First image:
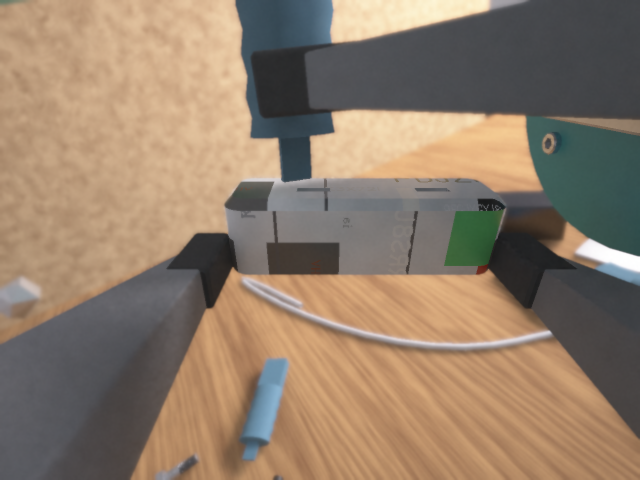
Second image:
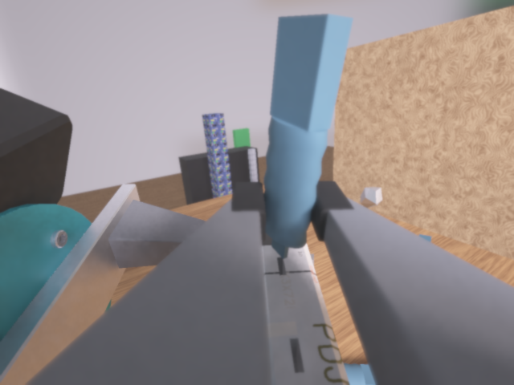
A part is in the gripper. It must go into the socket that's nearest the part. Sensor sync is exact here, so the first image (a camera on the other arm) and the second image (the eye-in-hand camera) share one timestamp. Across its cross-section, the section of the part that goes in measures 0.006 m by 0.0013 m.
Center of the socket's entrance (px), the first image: (313, 189)
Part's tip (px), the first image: (296, 179)
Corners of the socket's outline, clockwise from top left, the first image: (297, 188), (330, 188), (330, 191), (296, 191)
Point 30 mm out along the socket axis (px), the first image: (311, 4)
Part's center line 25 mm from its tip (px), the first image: (287, 28)
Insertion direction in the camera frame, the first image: [0.00, 0.88, 0.48]
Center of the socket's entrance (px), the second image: (281, 265)
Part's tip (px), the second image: (279, 252)
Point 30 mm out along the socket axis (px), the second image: (285, 170)
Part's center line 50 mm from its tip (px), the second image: (307, 56)
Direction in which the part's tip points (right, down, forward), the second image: [-0.07, 0.86, 0.50]
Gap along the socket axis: 2.1 mm
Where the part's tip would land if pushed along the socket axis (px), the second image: (278, 257)
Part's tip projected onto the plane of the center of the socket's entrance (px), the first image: (297, 190)
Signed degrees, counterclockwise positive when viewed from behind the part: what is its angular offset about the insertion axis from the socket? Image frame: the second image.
+28.4
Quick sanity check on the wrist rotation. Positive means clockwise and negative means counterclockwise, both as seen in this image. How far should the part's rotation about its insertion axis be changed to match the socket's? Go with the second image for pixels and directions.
28.4°
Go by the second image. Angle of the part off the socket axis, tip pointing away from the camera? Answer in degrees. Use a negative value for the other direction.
-2.6
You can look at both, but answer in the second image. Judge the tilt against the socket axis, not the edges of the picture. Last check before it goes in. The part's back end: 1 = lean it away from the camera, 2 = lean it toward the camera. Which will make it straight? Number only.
2
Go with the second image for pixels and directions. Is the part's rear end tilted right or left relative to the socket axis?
Right
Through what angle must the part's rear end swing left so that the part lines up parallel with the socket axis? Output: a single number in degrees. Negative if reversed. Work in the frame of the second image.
4.9
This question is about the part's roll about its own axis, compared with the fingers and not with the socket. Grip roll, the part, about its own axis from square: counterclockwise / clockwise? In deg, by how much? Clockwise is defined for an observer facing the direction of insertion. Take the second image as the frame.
Counterclockwise, 30.0°
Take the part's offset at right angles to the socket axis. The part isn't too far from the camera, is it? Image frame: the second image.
Yes, it is.
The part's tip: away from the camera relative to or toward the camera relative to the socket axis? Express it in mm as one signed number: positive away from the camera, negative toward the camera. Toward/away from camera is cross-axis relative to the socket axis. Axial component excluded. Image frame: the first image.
-0.2
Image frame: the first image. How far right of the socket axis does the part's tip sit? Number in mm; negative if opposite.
-3.2
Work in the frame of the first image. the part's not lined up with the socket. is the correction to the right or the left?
to the right
